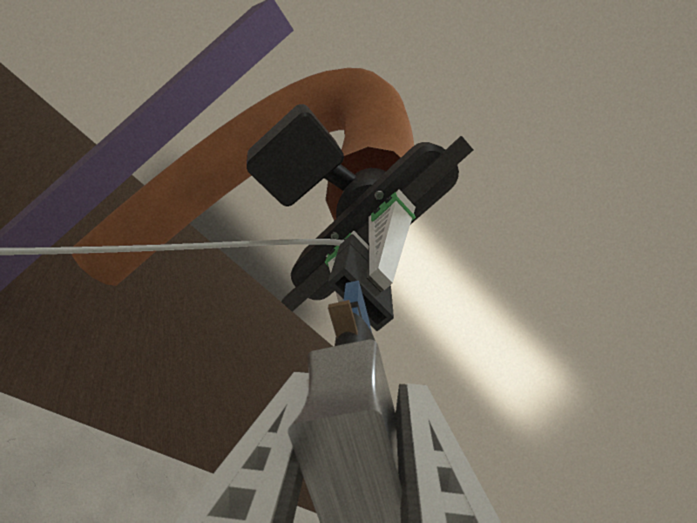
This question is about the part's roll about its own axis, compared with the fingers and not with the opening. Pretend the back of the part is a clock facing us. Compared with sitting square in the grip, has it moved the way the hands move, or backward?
It has moved backward, 18°.
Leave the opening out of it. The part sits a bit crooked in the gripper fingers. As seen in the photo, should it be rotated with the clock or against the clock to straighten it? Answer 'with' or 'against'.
with
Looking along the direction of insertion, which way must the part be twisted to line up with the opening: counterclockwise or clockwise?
counterclockwise
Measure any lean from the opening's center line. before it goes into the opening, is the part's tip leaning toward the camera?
no
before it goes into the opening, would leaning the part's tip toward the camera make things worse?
no
